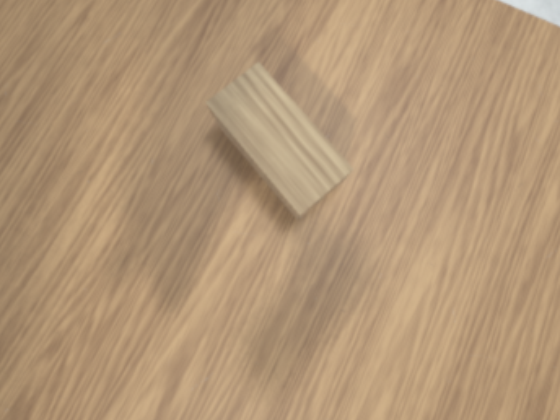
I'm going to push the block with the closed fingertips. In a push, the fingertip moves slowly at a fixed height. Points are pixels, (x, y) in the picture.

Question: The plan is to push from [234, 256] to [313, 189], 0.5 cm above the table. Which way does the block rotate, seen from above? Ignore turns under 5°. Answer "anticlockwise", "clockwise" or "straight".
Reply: anticlockwise
